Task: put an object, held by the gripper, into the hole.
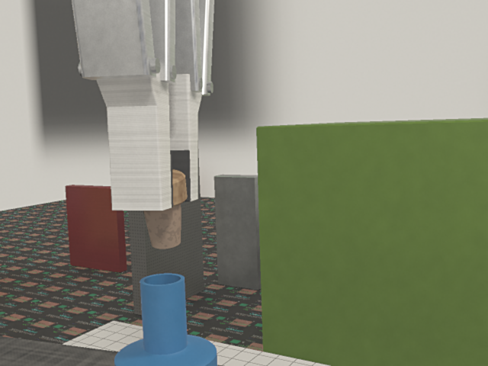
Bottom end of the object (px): [166, 242]
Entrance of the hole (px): [162, 279]
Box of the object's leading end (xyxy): [151, 237, 180, 248]
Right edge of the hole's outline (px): [180, 278]
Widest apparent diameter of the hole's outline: 37 px
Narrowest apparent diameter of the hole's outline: 10 px
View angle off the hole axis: 74°
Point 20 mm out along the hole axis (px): [159, 227]
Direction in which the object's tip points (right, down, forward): [0.06, 0.95, 0.30]
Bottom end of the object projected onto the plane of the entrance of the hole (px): [168, 280]

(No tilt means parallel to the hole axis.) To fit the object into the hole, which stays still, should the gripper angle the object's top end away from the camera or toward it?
Angle the top end 11 degrees away from the camera.

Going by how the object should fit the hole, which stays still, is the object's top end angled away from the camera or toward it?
The top end is angled 11 degrees toward the camera.

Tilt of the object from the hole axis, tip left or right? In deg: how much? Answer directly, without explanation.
3° right

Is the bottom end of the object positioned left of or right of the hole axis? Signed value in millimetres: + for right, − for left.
2.1
